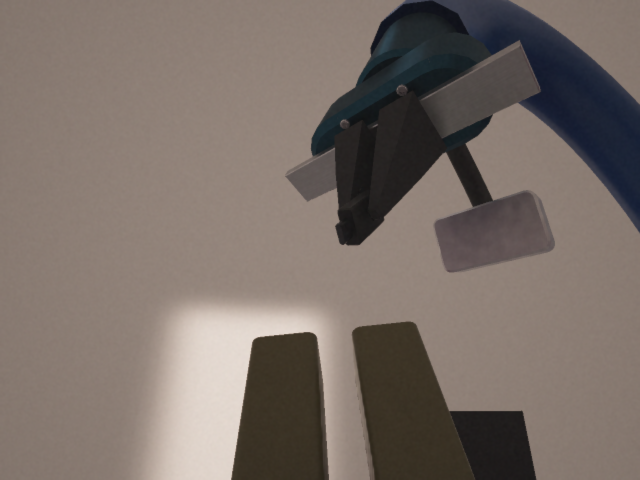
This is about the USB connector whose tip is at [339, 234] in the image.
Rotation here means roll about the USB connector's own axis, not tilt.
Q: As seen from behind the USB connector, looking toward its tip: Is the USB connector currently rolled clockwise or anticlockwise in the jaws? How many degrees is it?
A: Anticlockwise, 14°
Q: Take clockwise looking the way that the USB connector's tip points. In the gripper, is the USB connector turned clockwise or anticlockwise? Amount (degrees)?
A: Anticlockwise, 14°
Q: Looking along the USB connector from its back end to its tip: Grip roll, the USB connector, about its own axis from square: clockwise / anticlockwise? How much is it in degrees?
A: Anticlockwise, 14°
